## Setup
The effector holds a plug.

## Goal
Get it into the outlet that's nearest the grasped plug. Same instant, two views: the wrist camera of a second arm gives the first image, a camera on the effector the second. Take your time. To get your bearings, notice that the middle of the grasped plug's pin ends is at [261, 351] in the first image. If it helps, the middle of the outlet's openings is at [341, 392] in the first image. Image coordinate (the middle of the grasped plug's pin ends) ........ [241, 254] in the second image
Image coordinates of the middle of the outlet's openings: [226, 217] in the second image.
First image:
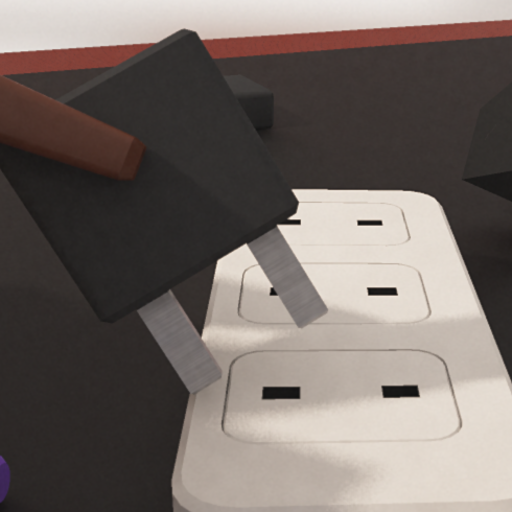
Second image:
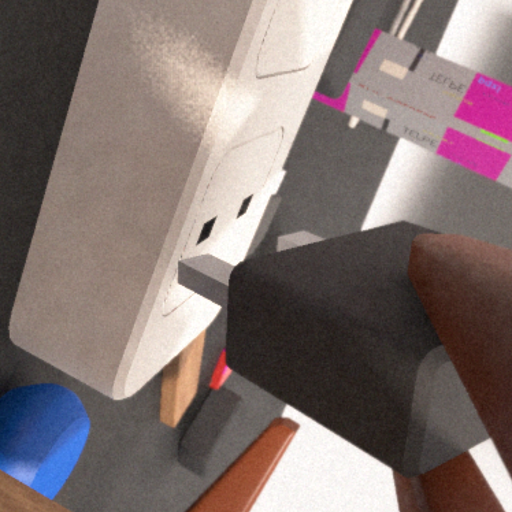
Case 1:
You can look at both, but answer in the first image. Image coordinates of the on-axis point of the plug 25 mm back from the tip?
[186, 233]
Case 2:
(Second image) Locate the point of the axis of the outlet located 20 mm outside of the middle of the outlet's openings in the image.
[320, 264]
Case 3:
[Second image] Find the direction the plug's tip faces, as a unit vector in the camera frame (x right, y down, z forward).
[-0.61, -0.36, 0.71]
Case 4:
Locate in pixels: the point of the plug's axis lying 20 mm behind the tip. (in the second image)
[324, 292]
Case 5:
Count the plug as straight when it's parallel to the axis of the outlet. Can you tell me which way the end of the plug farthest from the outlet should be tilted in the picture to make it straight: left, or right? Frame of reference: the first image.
Right
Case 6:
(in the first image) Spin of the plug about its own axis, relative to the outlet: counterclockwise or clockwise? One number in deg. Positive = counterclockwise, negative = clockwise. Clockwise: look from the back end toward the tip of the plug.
9
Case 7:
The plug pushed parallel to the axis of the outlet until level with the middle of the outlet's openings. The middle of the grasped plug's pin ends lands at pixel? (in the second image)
[200, 233]
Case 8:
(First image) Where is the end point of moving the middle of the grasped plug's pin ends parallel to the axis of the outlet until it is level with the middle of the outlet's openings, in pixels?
[262, 392]
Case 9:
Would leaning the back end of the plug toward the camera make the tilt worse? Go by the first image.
No
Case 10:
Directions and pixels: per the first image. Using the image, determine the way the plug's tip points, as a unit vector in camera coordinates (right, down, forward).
[0.50, 0.85, 0.16]
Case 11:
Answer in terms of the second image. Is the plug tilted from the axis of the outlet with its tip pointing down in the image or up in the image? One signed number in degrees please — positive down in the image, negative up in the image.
2
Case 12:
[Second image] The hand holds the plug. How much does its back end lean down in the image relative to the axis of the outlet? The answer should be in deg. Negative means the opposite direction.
-2
